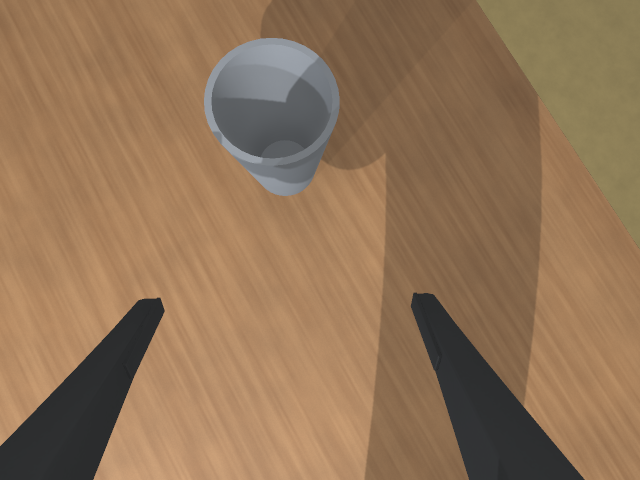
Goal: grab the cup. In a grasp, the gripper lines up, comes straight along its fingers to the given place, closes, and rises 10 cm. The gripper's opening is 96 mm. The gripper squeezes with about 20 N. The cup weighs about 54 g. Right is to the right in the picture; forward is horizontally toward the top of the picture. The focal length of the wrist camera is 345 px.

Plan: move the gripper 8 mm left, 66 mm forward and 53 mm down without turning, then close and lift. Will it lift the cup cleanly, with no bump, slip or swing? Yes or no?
No

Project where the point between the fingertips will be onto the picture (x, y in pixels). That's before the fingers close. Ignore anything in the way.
[280, 176]

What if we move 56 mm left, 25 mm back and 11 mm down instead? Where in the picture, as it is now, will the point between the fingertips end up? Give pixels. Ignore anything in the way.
[152, 361]

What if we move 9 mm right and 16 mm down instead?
[312, 299]
